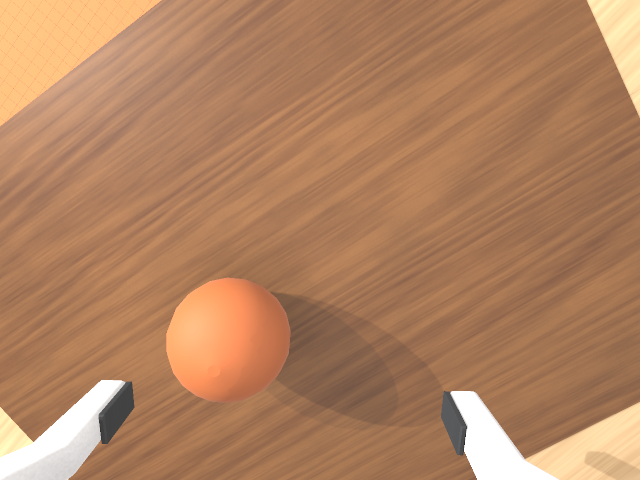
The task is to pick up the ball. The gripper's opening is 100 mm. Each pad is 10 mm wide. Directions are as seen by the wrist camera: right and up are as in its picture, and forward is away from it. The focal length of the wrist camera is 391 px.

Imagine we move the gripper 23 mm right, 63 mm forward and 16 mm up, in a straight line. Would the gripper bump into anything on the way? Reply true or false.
false

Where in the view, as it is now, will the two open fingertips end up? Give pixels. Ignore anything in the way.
(242, 309) and (448, 315)

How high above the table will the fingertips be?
66 mm
